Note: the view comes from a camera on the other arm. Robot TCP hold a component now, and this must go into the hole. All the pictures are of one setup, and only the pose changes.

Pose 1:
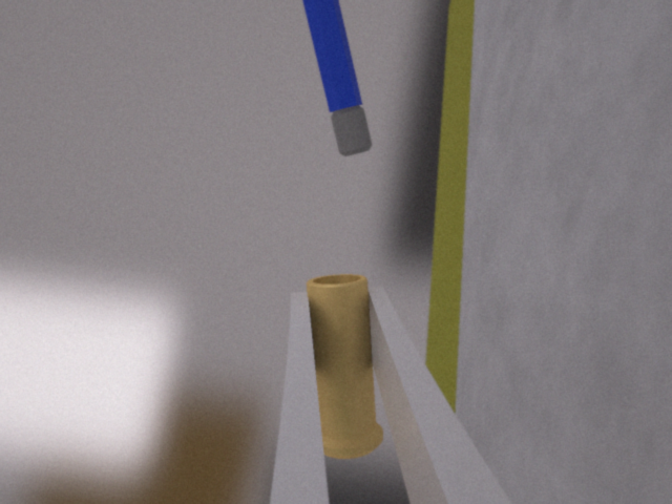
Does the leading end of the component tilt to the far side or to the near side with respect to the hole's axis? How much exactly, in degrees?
Far side, 3°
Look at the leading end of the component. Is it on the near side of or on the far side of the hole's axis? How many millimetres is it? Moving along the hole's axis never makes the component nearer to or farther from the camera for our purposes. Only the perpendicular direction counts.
Far side, 3 mm
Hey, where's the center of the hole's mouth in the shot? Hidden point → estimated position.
(336, 279)

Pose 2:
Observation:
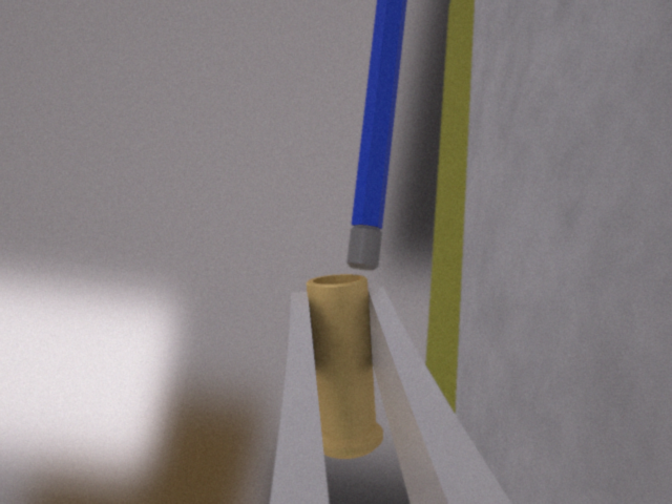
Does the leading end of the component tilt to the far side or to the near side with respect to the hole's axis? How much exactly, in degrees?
Near side, 13°
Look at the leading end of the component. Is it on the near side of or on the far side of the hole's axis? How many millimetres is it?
Far side, 6 mm
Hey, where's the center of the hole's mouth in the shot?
(336, 279)

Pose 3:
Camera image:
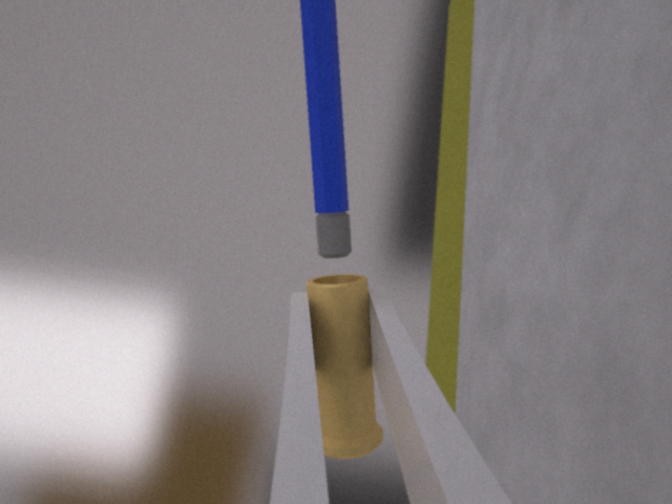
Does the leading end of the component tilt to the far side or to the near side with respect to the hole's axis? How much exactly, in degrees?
0°
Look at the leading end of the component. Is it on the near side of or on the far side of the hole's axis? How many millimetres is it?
0 mm
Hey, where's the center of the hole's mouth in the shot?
(336, 279)

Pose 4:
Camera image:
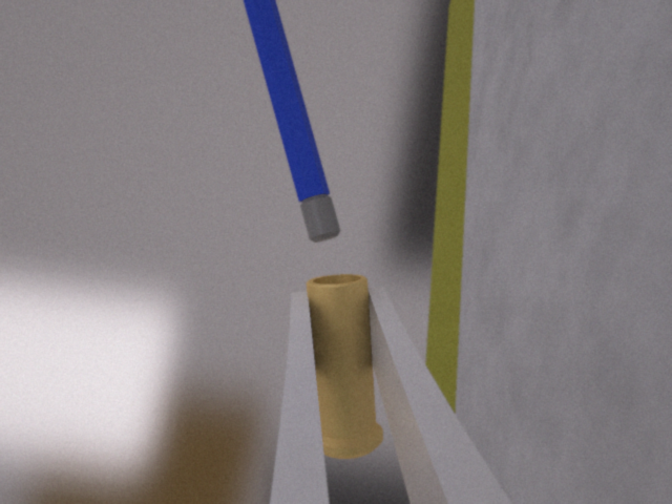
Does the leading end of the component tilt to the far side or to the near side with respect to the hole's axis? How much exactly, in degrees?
Near side, 12°
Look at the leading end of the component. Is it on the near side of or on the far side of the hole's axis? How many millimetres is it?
Far side, 5 mm
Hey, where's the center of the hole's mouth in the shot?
(336, 279)

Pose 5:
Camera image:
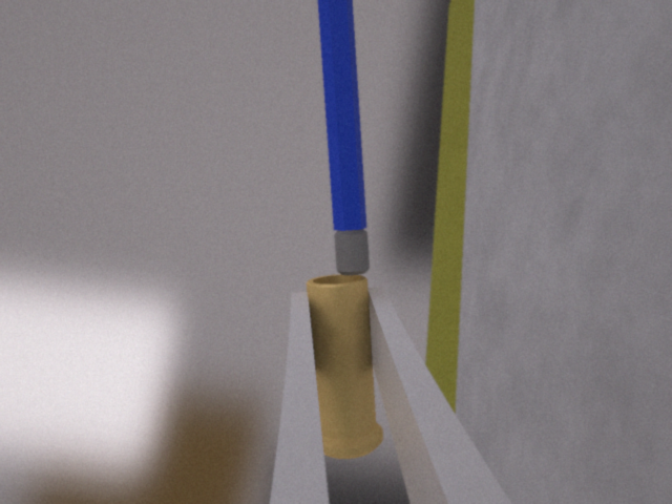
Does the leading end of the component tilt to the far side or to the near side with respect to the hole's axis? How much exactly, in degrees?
Near side, 1°
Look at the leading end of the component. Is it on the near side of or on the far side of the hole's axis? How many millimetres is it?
Far side, 1 mm
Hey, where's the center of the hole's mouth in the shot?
(336, 279)

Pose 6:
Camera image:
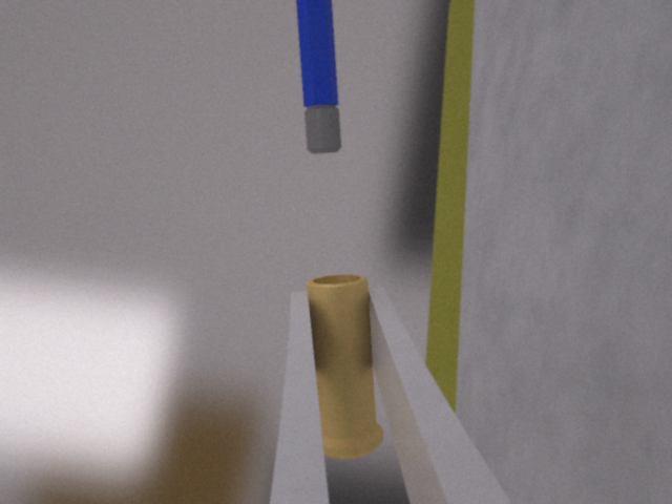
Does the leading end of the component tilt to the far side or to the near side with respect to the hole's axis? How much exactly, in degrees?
0°
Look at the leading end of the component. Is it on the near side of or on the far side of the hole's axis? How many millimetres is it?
0 mm
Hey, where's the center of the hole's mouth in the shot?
(336, 279)

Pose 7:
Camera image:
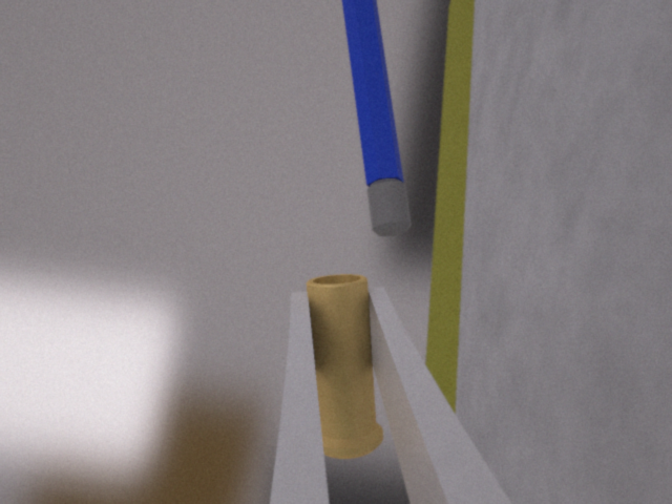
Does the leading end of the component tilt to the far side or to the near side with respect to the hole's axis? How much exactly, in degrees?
Near side, 22°
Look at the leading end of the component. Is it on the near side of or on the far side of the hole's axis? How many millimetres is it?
Near side, 17 mm
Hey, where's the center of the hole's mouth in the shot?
(336, 279)

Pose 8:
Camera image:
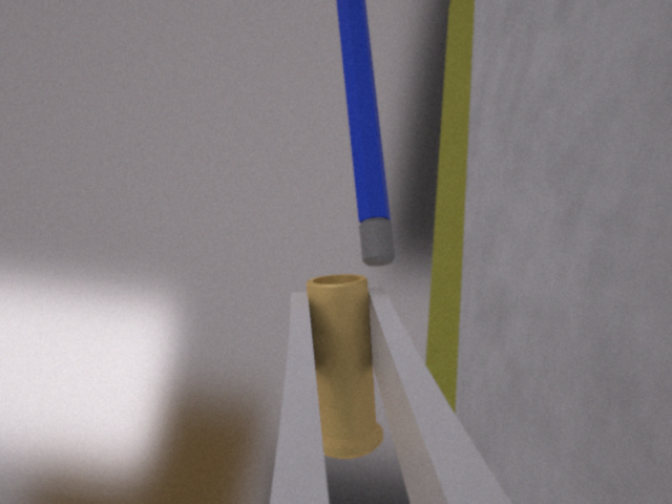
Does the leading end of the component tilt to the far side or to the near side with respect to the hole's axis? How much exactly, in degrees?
Near side, 20°
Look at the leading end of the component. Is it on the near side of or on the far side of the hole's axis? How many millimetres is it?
Far side, 1 mm
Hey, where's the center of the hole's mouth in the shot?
(336, 279)
